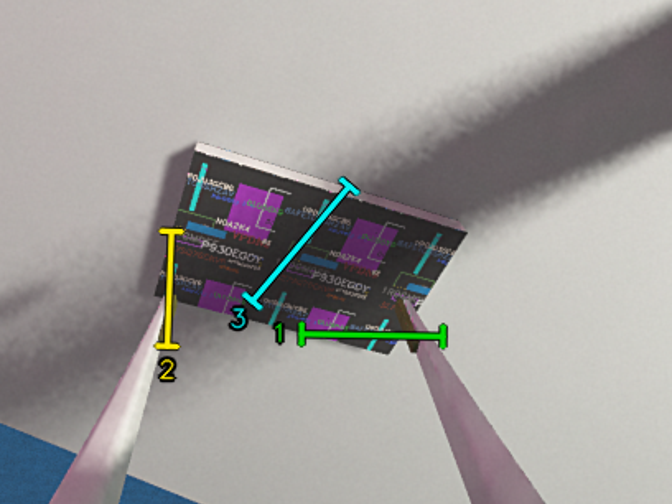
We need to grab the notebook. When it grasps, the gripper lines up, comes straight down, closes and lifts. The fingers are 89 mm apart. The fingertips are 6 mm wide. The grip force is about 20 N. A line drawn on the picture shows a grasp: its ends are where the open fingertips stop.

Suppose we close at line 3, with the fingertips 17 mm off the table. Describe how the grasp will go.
The fingers miss it, and close on air.
